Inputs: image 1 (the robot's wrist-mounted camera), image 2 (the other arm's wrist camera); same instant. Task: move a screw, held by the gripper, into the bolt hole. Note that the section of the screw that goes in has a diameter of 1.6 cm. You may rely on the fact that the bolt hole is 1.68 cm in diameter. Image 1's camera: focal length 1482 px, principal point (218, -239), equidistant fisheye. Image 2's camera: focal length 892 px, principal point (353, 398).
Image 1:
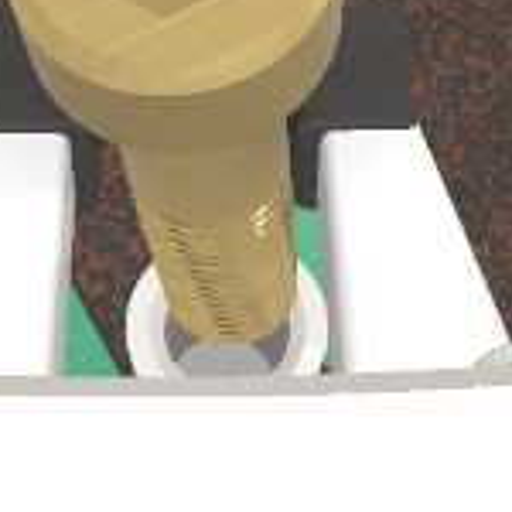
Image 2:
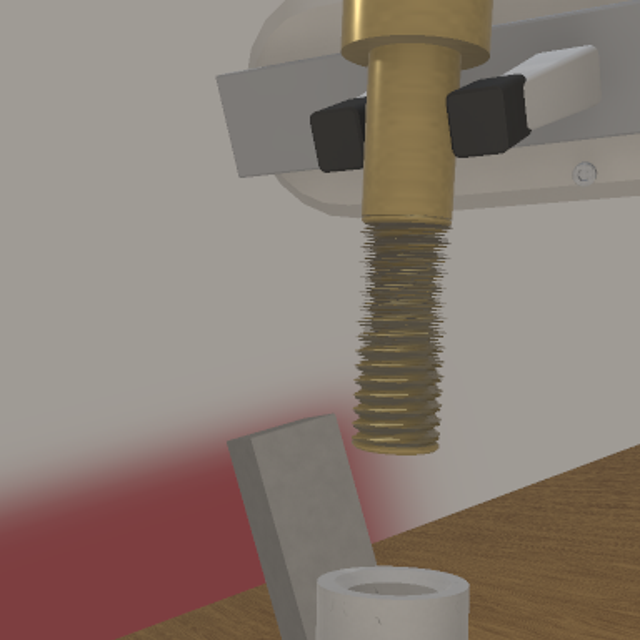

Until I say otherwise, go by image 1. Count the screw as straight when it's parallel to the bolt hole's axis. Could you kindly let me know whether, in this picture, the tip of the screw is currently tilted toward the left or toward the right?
The tip is tilted toward the right.
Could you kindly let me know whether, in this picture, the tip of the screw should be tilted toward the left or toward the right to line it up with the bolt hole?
The tip should be tilted toward the left.
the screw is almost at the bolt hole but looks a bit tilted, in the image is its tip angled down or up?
its tip is angled down.
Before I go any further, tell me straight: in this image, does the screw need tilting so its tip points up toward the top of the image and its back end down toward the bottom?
Yes
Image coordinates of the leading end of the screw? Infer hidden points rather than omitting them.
(231, 284)
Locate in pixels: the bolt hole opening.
(227, 327)
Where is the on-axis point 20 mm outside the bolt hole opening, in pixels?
(230, 292)
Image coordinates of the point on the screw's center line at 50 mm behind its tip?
(198, 101)
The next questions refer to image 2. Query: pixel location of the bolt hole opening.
(392, 581)
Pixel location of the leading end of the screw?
(395, 447)
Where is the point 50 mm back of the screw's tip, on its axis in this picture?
(409, 156)
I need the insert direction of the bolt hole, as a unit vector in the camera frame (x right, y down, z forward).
[-0.02, 1.00, 0.01]
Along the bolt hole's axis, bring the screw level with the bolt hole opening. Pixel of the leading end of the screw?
(392, 581)
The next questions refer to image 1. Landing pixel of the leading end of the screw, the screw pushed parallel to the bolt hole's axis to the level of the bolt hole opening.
(227, 326)
